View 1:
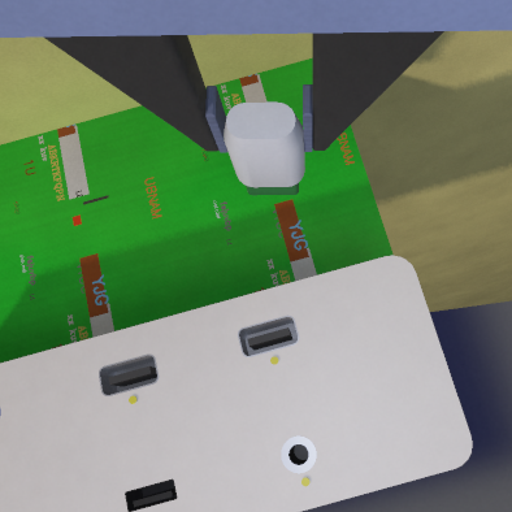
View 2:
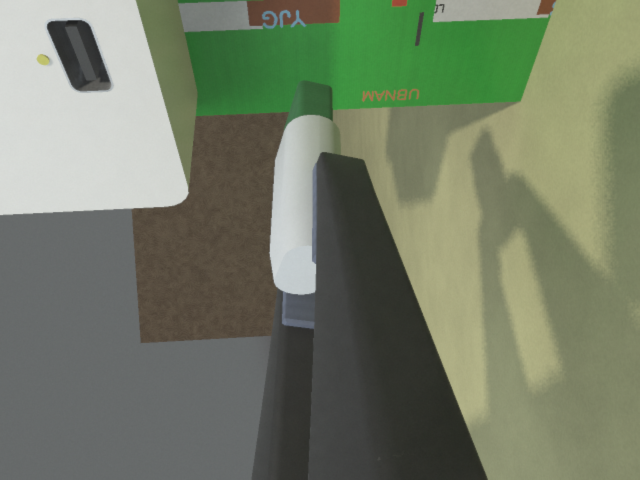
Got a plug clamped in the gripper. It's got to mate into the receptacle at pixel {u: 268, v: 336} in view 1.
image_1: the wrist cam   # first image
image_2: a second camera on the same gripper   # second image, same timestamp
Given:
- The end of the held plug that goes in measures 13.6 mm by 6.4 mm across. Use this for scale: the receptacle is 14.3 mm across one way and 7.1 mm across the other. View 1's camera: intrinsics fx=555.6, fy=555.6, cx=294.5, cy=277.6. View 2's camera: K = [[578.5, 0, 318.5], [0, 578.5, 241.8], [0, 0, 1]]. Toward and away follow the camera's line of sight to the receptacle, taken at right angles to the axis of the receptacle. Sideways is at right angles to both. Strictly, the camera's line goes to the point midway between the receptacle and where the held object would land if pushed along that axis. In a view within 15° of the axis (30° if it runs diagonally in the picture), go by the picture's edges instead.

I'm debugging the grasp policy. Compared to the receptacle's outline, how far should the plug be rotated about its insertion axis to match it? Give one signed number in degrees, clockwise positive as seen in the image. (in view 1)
-16°
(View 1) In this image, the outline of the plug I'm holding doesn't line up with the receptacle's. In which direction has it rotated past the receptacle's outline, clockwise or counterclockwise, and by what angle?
Clockwise, 16°.
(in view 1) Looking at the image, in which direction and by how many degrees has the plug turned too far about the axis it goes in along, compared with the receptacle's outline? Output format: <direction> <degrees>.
clockwise 16
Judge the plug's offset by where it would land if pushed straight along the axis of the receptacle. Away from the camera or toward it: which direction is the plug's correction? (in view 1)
Toward the camera.
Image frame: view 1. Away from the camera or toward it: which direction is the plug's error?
Away from the camera.
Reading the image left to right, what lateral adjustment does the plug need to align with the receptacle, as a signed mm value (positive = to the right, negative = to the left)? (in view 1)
-16 mm
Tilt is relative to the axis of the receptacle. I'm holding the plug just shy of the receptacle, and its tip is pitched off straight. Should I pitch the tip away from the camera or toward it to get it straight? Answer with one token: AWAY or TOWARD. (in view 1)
TOWARD
